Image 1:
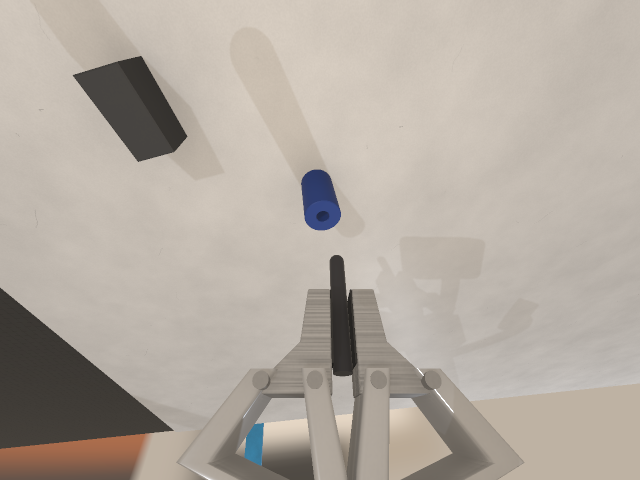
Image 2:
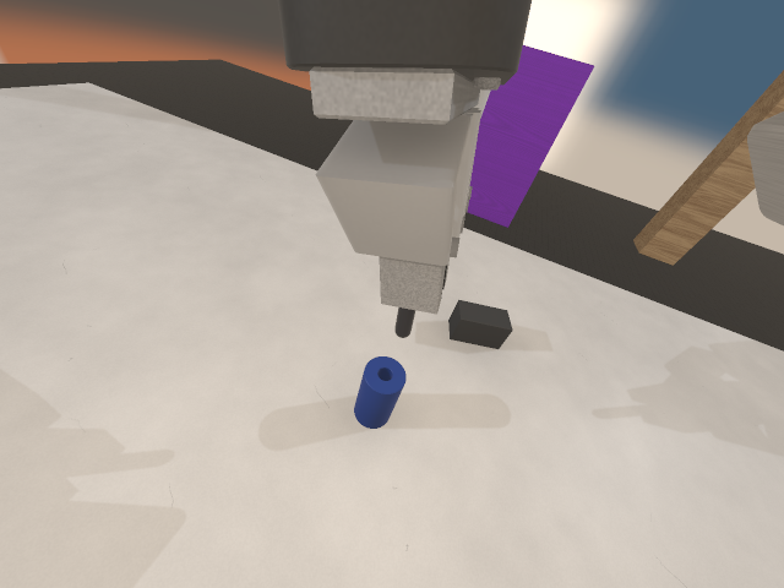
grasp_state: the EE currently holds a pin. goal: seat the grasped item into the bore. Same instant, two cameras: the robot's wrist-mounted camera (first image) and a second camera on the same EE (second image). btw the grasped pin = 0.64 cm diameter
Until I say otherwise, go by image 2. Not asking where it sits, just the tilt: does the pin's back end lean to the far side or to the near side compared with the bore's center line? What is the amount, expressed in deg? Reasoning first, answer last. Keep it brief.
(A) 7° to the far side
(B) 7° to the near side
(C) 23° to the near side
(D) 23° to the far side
If it were straight, the pin would be seen about 41° from end-on
It's seen about 48° from end-on
Its back end leans 48 - 41 = 7° to the far side, so its tip points to the near side
So: A
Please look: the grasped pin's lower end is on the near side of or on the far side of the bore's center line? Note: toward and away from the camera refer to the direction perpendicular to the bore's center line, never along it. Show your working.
Image 2: tip at (401, 335), bore at (385, 373)
Image 1: tip at (336, 256), bore at (322, 216)
Let g be the gap along the axis, d the offset away from image 2's camera, and s the offset to the right in image 2
s ≈ 1.0 mm
In image 2 it looks 15.8 mm out along the axis: 0.55 g + 0.83 d = 15.8
In image 1 it looks 18.6 mm out along the axis: 0.59 g - 0.12 d - 0.8 s = 18.6
Solving: g = 32.4 mm, d = -2.4 mm
So: near side
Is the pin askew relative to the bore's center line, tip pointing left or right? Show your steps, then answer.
Tip at (401, 335)
10 mm back along its center line: (405, 316)
If it were straight, that would be at (408, 318)
The difference has a component of 3.1 px left
At about 2.7 px/mm, that's 3.1 / 2.7 = 1.1 mm
Its back end leans asin(1.1 / 10) = 6° that way, so its tip points right
So: right
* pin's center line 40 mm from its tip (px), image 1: (341, 348)
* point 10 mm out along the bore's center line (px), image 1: (325, 227)
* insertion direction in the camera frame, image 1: [-0.11, -0.66, 0.75]
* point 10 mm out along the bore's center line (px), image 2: (389, 361)
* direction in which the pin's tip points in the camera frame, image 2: [-0.13, 0.81, 0.57]
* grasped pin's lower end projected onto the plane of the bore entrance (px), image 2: (385, 378)
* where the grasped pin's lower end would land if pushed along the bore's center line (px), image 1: (327, 214)
